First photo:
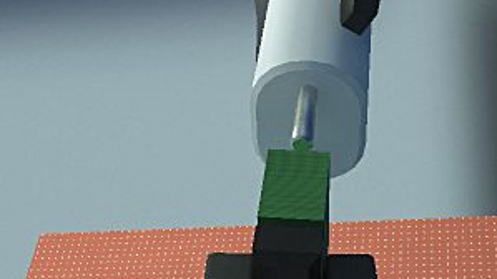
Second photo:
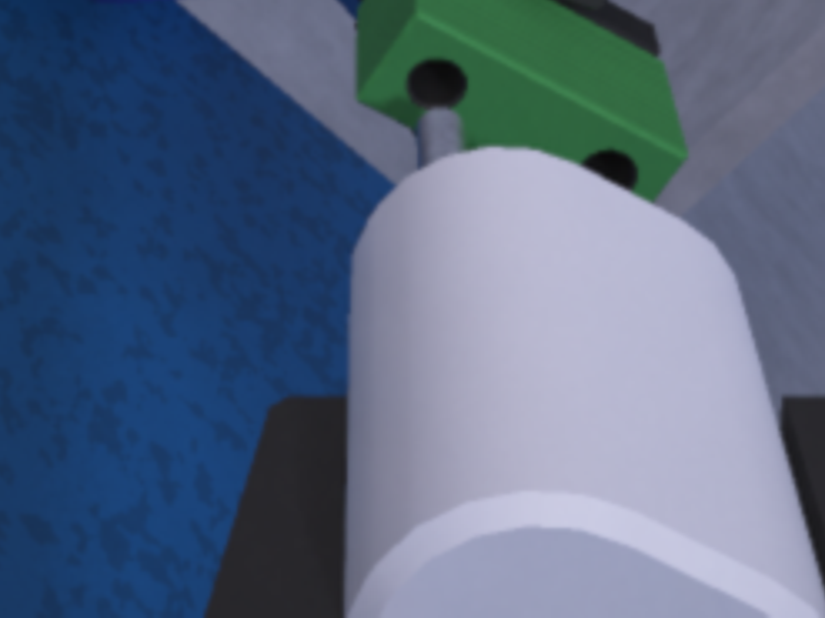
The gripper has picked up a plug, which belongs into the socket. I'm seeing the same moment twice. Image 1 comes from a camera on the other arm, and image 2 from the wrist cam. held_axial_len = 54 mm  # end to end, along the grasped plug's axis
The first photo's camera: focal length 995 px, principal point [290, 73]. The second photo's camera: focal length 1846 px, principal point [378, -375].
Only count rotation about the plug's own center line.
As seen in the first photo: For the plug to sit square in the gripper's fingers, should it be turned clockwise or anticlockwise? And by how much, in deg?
31° clockwise
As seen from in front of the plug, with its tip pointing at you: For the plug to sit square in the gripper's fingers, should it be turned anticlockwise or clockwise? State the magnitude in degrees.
31° clockwise
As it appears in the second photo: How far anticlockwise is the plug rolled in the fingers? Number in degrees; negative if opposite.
-31
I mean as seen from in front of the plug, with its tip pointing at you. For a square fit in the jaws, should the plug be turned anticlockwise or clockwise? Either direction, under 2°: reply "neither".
clockwise
